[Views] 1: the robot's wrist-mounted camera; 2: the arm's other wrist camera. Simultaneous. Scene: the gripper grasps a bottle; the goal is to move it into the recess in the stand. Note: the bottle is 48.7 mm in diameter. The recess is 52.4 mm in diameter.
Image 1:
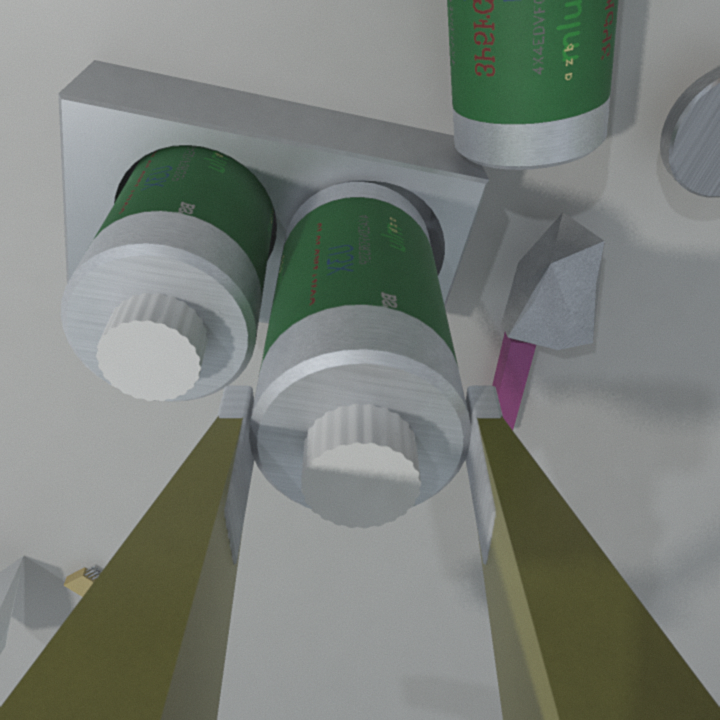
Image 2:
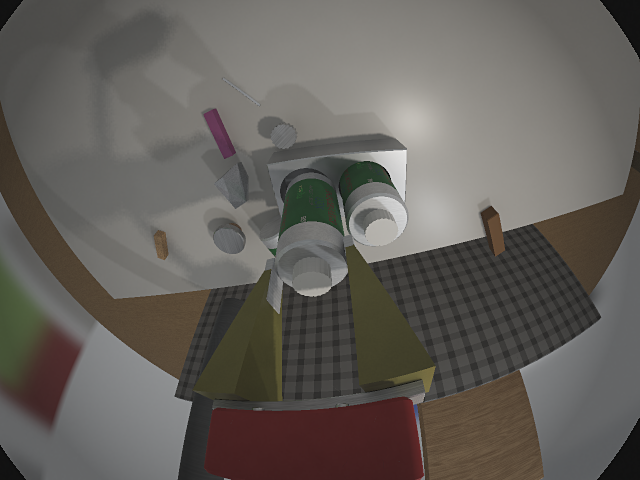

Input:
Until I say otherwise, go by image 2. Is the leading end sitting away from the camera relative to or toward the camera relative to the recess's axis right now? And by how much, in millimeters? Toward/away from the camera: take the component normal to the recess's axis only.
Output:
Away, 0.5 mm
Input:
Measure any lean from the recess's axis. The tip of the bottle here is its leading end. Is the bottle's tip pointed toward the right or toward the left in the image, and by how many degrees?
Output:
Toward the left, 3°
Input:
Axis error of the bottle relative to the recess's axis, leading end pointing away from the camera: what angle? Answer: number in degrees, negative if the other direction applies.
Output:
-1
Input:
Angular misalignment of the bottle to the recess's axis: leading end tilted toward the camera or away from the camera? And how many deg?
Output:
Toward, 1°
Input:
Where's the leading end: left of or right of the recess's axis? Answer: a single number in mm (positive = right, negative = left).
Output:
+4.6
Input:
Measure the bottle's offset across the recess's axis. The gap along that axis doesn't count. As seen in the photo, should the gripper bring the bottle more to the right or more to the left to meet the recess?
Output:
It should bring it more to the left.
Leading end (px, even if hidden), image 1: (357, 249)
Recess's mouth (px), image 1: (368, 254)
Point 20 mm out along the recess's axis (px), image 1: (371, 284)
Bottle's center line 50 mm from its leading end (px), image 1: (358, 329)
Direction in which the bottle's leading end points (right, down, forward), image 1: [-0.01, -0.57, 0.82]
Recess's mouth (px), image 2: (306, 193)
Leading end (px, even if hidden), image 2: (311, 194)
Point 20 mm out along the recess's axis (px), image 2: (305, 203)
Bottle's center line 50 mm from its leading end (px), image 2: (311, 225)
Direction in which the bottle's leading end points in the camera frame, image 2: [-0.01, -0.64, 0.77]
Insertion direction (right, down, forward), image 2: [0.04, -0.62, 0.78]
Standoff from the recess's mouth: 1.3 mm
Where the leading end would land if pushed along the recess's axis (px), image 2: (311, 193)
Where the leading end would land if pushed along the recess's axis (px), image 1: (357, 248)
